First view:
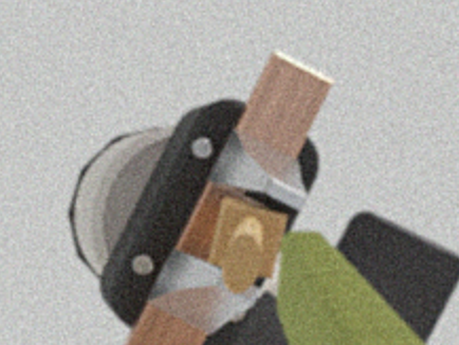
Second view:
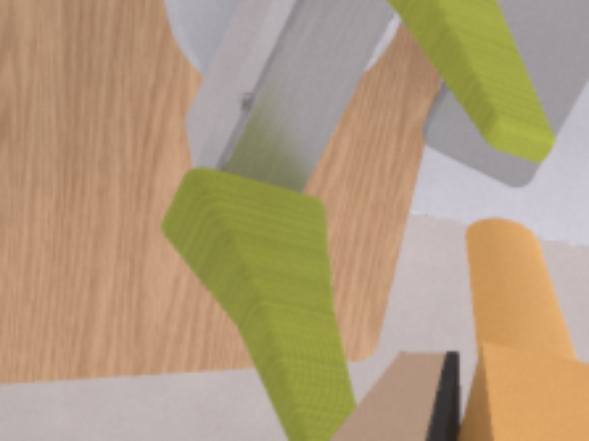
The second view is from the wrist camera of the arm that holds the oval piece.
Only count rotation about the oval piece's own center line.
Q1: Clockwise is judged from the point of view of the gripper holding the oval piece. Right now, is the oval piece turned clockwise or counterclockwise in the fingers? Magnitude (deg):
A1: clockwise, 13 degrees
